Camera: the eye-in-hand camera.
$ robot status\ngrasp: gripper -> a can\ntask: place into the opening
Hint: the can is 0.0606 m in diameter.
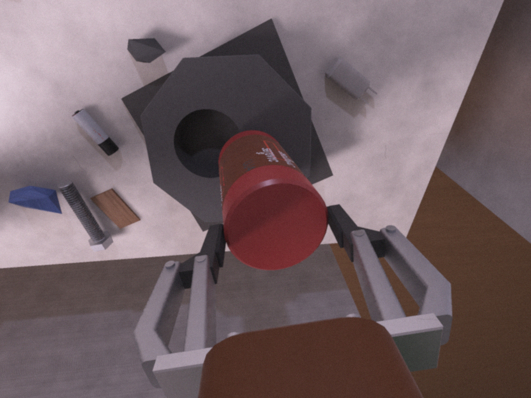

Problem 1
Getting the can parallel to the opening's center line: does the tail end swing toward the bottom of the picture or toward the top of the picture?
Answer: up

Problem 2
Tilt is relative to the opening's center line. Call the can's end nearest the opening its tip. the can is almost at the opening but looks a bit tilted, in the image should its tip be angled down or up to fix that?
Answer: its tip should be angled down.

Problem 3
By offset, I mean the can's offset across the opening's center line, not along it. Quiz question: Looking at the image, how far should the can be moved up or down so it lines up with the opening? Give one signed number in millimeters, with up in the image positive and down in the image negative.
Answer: +15.1 mm

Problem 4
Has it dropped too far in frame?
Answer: Yes

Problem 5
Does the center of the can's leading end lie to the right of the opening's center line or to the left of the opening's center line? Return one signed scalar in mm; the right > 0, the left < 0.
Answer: 39.6

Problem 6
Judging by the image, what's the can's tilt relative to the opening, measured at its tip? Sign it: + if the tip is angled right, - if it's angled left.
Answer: -9°

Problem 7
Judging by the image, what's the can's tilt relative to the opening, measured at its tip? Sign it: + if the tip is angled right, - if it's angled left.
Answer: -9°
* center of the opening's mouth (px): (208, 145)
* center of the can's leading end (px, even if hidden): (251, 162)
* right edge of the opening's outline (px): (243, 144)
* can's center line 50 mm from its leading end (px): (260, 183)
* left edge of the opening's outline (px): (173, 145)
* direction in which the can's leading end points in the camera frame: [-0.17, -0.43, 0.89]
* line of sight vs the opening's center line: 15 degrees

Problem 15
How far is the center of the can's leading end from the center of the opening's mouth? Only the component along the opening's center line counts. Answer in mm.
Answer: Hard to tell when looking along the axis: about 0 to 18 mm. A side view would settle it.
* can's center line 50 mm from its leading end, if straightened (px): (249, 179)
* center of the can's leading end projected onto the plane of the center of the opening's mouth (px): (251, 160)
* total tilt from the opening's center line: 10 degrees
